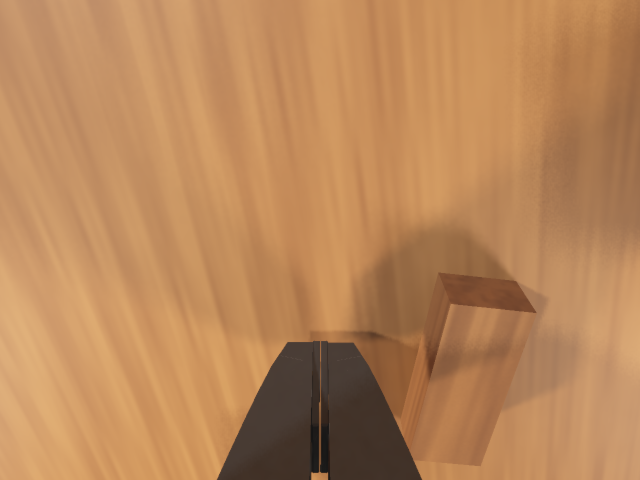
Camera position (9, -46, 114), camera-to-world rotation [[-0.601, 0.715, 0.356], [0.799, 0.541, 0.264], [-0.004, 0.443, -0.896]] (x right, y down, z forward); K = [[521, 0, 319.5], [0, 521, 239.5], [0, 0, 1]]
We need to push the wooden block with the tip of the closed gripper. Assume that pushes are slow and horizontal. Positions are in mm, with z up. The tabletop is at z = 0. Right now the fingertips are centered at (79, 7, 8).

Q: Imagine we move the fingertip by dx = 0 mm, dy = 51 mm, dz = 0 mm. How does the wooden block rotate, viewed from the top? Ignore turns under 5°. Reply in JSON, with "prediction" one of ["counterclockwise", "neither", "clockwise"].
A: {"prediction": "counterclockwise"}
